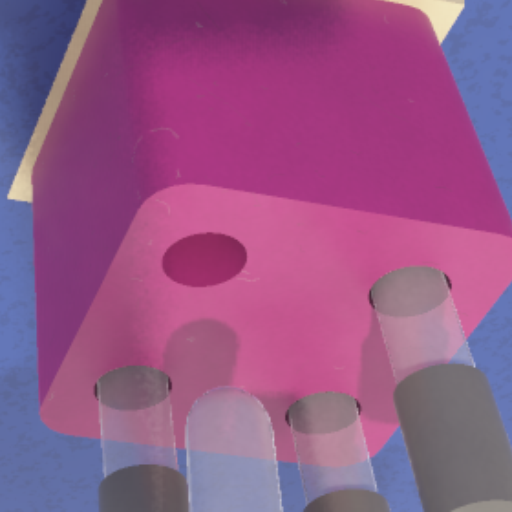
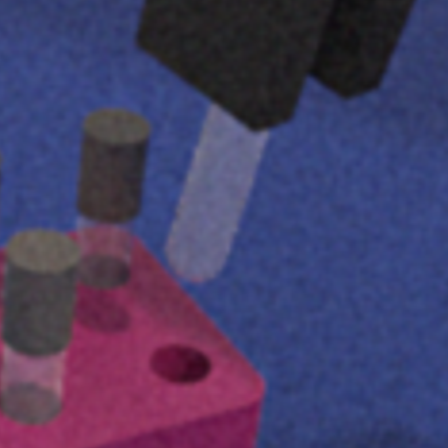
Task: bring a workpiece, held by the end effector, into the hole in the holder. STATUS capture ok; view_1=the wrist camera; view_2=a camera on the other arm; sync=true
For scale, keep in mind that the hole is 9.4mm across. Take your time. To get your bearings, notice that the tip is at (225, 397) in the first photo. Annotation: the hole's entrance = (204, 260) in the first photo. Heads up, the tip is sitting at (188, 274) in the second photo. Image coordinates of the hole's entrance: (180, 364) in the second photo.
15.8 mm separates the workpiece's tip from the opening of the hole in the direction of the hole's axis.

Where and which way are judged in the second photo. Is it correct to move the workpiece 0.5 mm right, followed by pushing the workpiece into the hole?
No. Tilt the workpiece's tail end 8 deg left, pivoting on its tip. Then make that move, and slide it straight in.
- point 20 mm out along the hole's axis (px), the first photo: (232, 433)
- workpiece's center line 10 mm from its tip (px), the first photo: (233, 488)
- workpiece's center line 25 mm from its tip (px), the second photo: (235, 130)
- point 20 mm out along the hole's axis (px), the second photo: (195, 252)
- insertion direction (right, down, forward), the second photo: [-0.05, 0.83, 0.55]
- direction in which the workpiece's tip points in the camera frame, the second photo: [-0.19, 0.80, 0.57]
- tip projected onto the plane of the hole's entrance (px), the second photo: (176, 362)
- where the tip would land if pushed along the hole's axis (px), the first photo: (204, 264)
